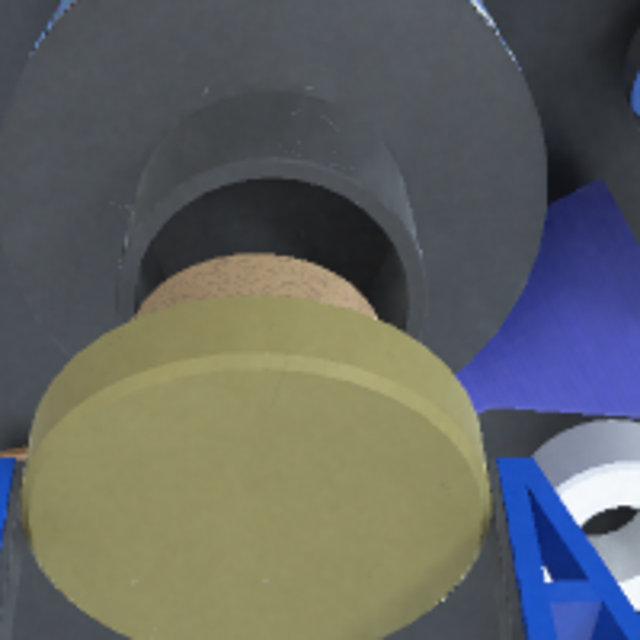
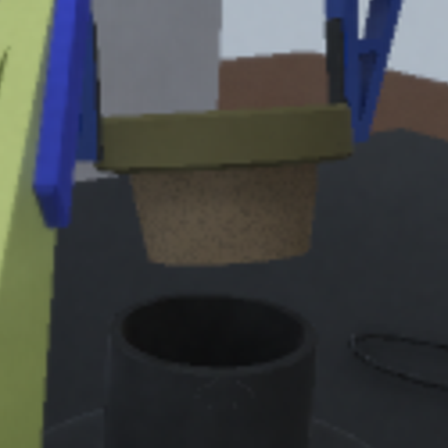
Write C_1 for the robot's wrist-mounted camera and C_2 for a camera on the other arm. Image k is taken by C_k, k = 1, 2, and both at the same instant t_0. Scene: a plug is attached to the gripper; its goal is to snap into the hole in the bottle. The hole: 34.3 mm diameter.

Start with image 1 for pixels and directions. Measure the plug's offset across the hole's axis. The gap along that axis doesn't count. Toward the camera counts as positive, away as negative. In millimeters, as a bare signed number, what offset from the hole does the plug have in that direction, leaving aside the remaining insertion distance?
1.4
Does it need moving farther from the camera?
Yes.
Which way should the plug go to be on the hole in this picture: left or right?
right
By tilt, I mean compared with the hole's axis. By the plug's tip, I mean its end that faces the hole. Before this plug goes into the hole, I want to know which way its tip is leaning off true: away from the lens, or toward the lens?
Toward the lens
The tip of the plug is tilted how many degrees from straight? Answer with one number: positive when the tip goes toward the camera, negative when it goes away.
+13.9°
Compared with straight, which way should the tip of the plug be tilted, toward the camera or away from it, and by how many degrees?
Away from the camera, 13.9°
